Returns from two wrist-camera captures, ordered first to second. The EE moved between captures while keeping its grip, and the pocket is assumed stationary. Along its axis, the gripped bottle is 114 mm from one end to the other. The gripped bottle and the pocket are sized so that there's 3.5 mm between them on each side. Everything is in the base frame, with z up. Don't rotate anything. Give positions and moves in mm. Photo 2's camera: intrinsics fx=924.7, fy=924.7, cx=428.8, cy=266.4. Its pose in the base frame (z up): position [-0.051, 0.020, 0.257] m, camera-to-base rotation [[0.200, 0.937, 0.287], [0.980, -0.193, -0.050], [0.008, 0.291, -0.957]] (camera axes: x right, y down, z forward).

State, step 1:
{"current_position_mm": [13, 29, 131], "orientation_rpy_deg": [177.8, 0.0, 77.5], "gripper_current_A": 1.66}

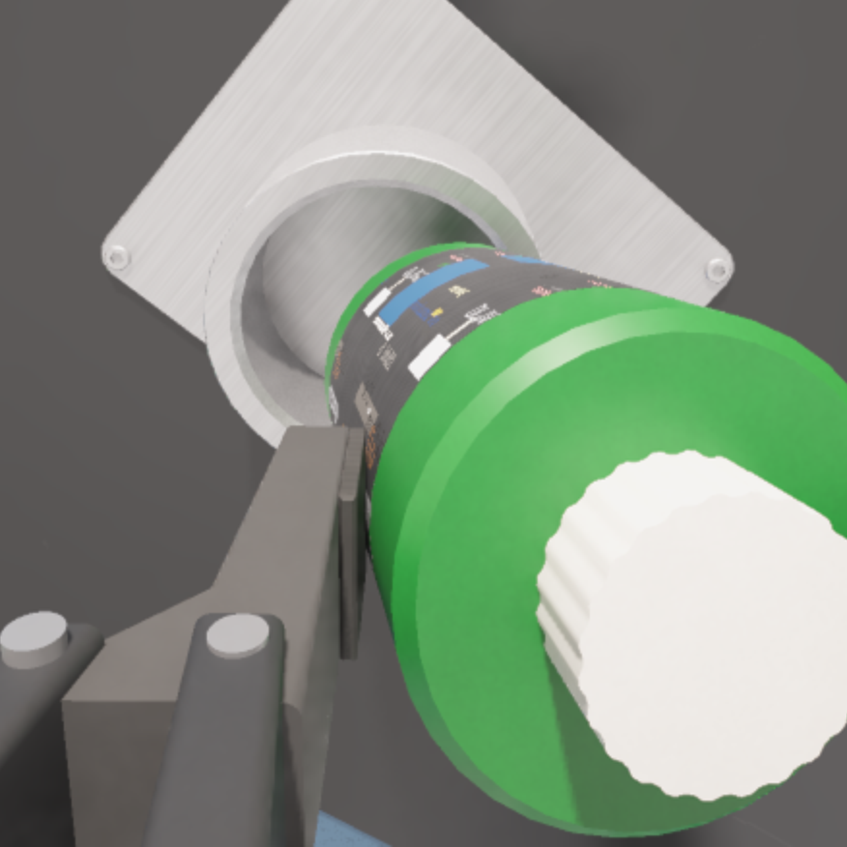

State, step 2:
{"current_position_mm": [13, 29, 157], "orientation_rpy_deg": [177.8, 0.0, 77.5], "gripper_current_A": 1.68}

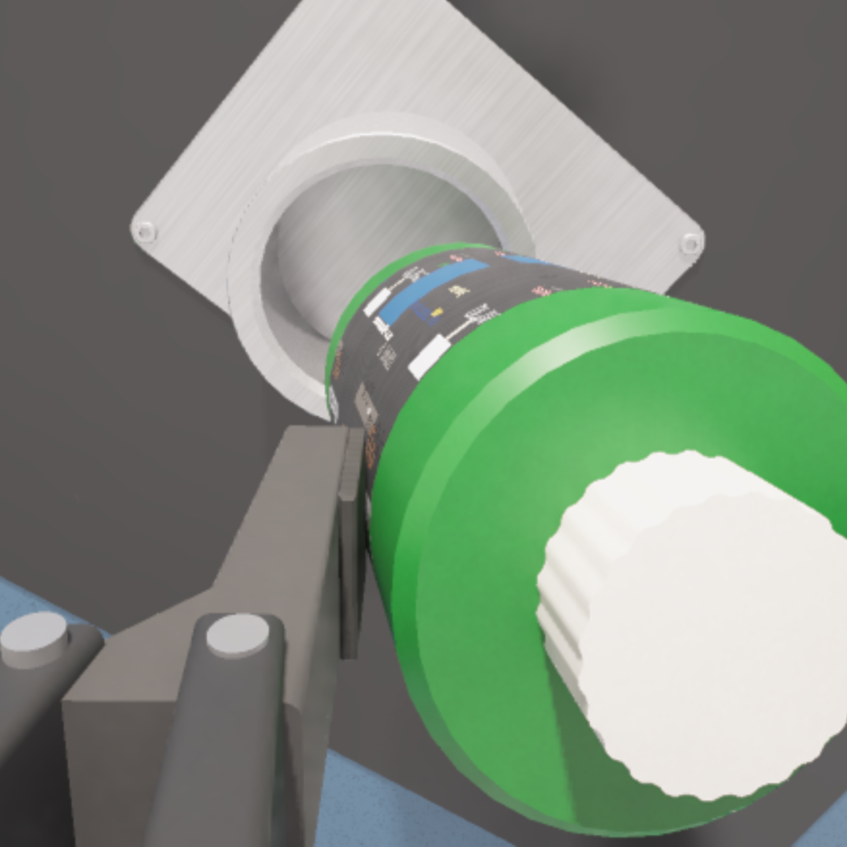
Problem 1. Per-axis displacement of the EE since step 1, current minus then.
[0, 0, 26]
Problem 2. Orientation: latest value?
[177.8, 0.0, 77.5]
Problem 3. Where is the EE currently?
[13, 29, 157]
